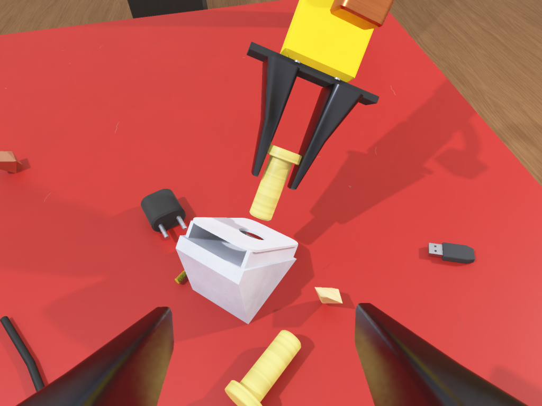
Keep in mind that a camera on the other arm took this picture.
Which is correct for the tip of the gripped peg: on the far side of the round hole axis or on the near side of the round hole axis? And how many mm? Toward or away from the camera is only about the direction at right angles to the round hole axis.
Unclear from this view: somewhere between 9.0 mm to the near side and 7.0 mm to the far side. A closer look or another angle would help.
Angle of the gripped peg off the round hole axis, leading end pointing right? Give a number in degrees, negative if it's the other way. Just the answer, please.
0
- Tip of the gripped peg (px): (259, 217)
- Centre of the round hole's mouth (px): (252, 234)
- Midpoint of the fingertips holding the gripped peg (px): (272, 182)
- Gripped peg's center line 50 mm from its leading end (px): (281, 160)
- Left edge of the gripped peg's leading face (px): (250, 213)
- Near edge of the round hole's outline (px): (251, 237)
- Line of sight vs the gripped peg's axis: 80°
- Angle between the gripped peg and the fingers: 1°
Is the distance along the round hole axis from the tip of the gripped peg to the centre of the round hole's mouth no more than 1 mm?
No
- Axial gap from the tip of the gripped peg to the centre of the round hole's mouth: 15.5 mm
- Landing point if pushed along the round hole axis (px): (253, 234)
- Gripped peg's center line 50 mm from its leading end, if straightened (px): (281, 160)
